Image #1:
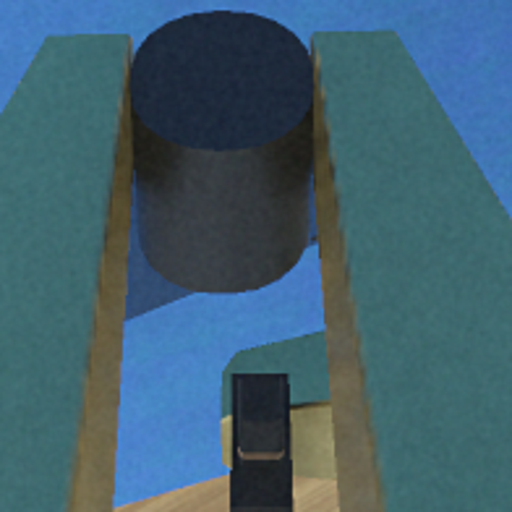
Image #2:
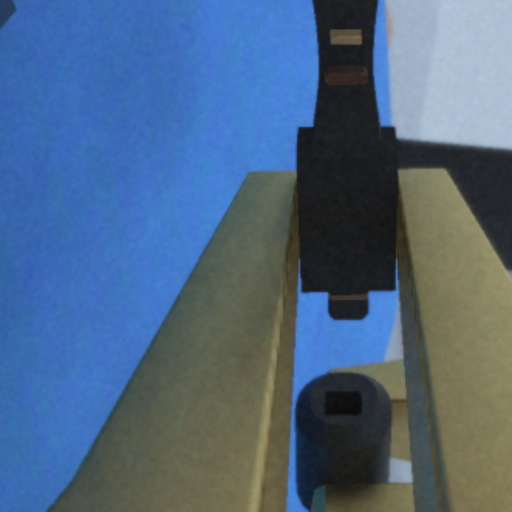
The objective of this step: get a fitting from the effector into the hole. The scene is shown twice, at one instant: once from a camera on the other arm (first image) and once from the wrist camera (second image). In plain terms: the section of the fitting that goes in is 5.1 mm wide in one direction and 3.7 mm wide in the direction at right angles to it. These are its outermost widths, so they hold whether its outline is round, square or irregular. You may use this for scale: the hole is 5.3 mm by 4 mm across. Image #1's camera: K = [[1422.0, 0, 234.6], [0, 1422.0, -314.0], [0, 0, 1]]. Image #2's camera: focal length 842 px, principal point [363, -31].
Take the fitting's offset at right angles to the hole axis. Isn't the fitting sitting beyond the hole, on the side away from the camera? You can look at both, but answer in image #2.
No

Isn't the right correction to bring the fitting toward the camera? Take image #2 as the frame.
No

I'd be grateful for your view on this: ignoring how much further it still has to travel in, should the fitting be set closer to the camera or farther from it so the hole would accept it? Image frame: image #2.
farther
